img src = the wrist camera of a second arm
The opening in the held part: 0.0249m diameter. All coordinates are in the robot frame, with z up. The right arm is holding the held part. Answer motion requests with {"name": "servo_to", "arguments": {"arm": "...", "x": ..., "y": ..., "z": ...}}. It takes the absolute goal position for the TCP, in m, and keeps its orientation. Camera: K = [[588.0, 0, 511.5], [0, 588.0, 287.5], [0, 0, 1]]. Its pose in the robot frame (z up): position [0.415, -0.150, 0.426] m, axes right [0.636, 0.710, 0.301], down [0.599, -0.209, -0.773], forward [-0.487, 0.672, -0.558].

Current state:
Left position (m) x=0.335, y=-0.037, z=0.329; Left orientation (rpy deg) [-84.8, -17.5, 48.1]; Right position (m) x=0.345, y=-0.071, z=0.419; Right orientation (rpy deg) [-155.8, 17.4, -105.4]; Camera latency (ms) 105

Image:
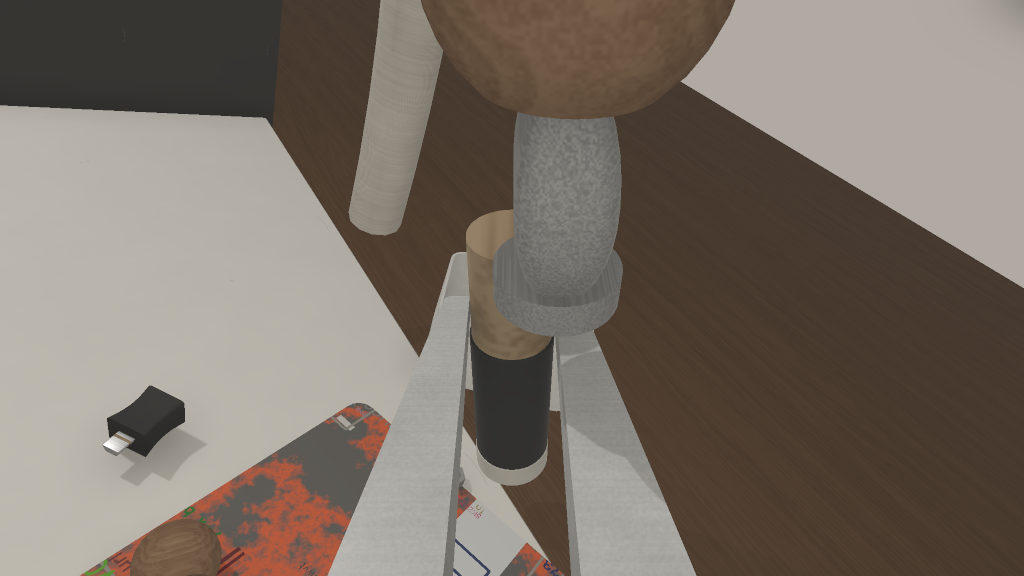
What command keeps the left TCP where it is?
{"name": "servo_to", "arguments": {"arm": "left", "x": 0.335, "y": -0.037, "z": 0.329}}
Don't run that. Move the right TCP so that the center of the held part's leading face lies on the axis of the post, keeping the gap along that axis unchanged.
{"name": "servo_to", "arguments": {"arm": "right", "x": 0.320, "y": -0.062, "z": 0.418}}
